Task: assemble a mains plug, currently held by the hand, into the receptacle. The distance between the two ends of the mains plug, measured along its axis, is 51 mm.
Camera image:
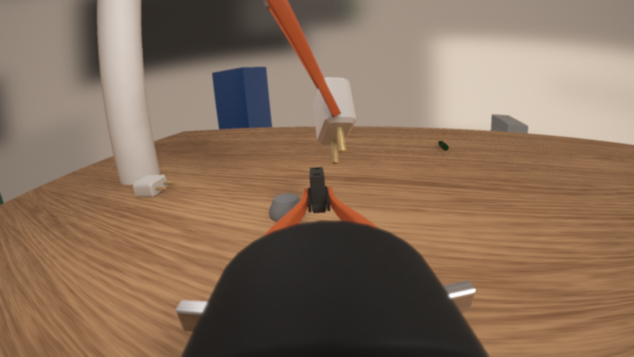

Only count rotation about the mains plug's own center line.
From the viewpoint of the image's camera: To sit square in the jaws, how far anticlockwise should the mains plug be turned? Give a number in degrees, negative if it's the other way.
14
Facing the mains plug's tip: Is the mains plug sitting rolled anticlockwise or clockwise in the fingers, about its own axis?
Clockwise
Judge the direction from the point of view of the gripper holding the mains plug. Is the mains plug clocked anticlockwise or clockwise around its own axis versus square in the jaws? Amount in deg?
Anticlockwise, 14 degrees
